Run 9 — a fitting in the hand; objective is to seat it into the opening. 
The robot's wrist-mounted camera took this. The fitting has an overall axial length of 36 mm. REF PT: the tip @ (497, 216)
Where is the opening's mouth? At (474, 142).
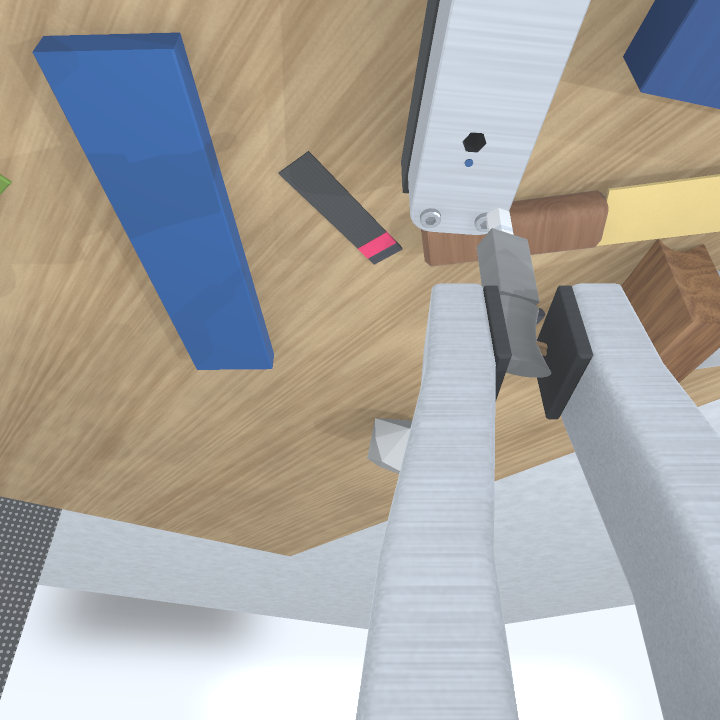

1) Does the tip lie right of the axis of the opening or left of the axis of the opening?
right
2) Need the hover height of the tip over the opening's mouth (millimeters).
25.4
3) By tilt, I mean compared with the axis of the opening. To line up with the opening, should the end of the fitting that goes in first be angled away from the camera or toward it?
away
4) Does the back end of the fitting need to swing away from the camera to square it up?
No
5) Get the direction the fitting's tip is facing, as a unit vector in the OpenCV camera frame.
[0.01, -0.86, 0.52]
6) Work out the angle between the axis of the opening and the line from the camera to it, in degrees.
35
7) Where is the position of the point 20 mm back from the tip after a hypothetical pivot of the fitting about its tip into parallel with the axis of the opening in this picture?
(511, 290)
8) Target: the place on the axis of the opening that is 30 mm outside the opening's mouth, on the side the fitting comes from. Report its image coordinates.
(490, 233)
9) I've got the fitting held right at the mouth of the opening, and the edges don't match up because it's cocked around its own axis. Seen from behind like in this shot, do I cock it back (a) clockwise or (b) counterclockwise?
b
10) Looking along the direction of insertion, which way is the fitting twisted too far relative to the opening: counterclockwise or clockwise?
clockwise
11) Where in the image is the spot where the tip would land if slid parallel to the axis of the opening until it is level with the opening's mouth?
(483, 142)
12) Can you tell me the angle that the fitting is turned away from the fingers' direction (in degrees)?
5
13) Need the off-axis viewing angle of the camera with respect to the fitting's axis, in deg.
45
